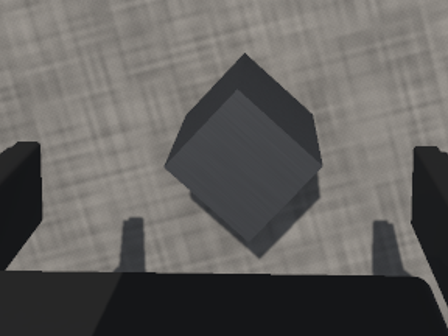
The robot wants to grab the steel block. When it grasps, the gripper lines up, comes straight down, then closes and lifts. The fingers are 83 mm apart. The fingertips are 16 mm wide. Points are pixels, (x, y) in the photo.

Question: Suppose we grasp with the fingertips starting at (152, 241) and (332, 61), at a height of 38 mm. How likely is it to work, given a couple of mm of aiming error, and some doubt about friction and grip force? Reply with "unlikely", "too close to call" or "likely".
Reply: likely
